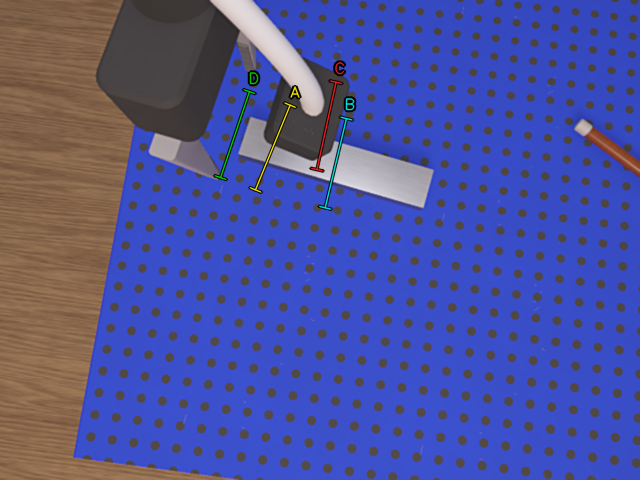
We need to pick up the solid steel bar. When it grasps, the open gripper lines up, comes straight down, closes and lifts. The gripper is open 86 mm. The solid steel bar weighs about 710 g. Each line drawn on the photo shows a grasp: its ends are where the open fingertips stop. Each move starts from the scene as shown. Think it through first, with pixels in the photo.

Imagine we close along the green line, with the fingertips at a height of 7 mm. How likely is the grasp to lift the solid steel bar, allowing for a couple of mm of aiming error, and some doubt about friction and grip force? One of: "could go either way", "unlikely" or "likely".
Open fingertips: (220, 177) and (249, 91)
Way in: clear.
Between the pads: nothing. They close 7 mm to the side of it.
Answer: unlikely

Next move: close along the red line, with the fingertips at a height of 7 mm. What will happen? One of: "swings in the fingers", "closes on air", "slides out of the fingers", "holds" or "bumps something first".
Open fingertips: (316, 169) and (336, 82)
Way in: a finger hits the solid steel bar at (320, 169).
Answer: bumps something first
